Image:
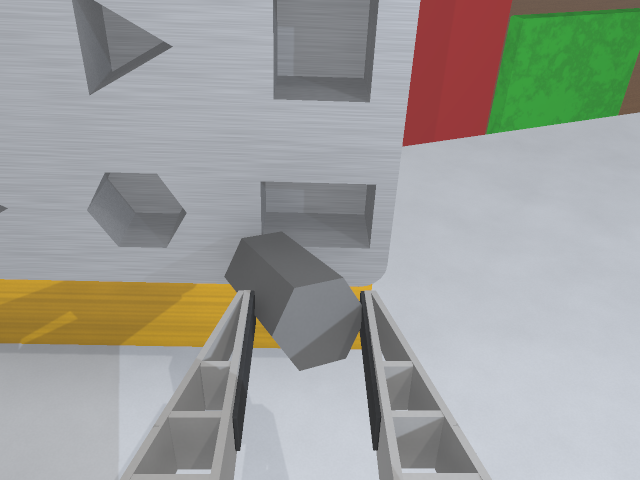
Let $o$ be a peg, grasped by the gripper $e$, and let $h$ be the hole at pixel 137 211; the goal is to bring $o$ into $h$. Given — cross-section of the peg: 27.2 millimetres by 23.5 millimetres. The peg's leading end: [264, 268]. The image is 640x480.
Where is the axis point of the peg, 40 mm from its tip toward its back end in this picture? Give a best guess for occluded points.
[313, 316]

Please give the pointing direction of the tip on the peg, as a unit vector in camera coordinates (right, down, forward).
[-0.41, -0.28, 0.87]

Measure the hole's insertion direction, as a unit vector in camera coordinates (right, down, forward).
[-0.01, -0.54, 0.84]

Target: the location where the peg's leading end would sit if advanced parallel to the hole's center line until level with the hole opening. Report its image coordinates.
[265, 257]

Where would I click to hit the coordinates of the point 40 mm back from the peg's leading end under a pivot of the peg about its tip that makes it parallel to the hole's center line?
[254, 355]

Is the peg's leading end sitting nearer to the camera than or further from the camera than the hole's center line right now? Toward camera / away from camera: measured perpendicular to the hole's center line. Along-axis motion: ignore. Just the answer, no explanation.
Further

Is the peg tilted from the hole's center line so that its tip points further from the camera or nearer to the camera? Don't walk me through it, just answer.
Further

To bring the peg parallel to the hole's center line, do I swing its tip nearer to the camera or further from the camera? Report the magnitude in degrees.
Nearer, 22 degrees

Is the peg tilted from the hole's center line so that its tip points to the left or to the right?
Left

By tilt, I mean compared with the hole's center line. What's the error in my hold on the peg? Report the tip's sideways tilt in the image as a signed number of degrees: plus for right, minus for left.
-17°
